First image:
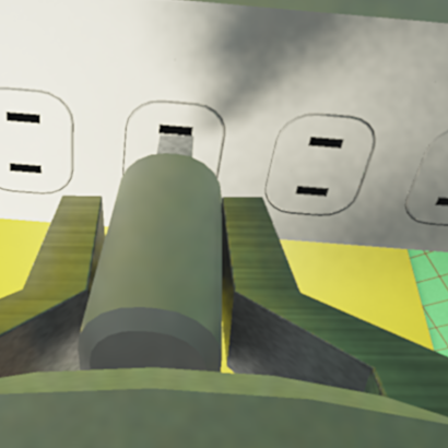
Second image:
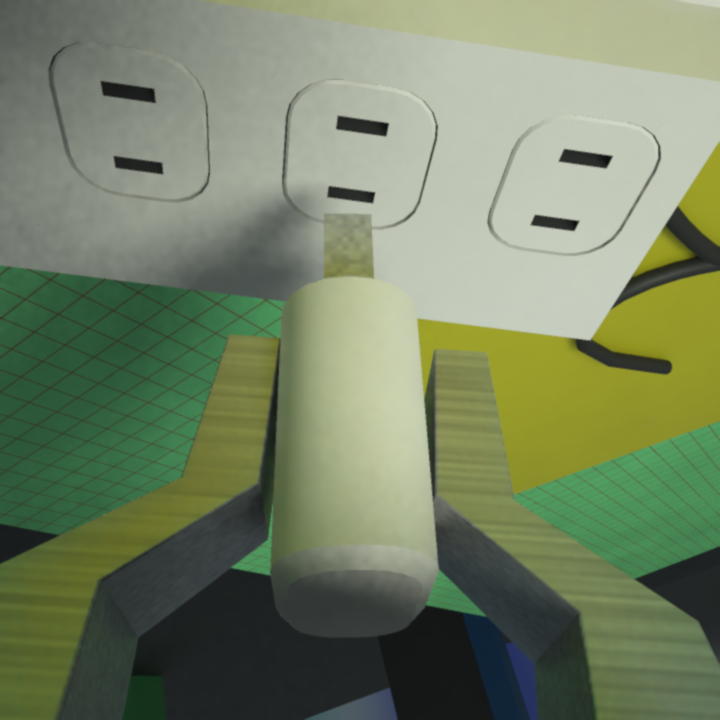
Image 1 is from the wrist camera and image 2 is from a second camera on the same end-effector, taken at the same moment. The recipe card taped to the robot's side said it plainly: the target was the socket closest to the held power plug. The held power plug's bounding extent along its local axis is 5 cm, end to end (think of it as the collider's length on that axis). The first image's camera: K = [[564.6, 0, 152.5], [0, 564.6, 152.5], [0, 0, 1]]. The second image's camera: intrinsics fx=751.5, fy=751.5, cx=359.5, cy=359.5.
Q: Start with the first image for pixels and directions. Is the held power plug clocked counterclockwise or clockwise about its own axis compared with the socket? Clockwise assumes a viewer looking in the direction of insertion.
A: Counterclockwise

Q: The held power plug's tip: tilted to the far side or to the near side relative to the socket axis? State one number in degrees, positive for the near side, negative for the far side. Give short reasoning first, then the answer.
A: If it were straight, the held power plug would be seen about 34° from end-on
It's seen about 33° from end-on
Its tail end leans 34 - 33 = 1° to the near side, so its tip points to the far side
=> -1

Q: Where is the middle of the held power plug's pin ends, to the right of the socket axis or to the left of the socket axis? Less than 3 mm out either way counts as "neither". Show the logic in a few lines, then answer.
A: Tip at [176, 166], socket at [172, 155]
Gap along the axis ≈ 12.2 mm
Pushed straight in, it lands at [175, 134]
Its miss has a component of 3.4 px right
Scale that way ≈ 4.7 px/mm
Offset = 3.4 / 4.7 = 0.7 mm
=> neither

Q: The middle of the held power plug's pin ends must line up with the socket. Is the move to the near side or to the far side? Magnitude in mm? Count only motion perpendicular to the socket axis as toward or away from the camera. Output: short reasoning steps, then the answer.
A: The first image: tip at [176, 166], socket at [172, 155]
The second image: tip at [346, 248], socket at [356, 162]
Let g be the gap along the axis, d the offset away from the first image's camera, and s the offset to the right in the first image
s ≈ 0.7 mm
In the first image it looks 2.1 mm out along the axis: 0.54 g + 0.84 d = 2.1
In the second image it looks 11.9 mm out along the axis: 0.64 g - 0.76 d + 0.05 s = 11.9
Solving: g = 12.2 mm, d = -5.3 mm
=> Far side, 5.3 mm
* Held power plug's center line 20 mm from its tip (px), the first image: [168, 233]
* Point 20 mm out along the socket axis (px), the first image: [173, 213]
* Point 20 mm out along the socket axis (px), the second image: [347, 264]
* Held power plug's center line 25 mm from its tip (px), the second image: [349, 399]
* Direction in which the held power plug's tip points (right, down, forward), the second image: [-0.02, -0.82, 0.57]
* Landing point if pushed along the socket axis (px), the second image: [351, 189]
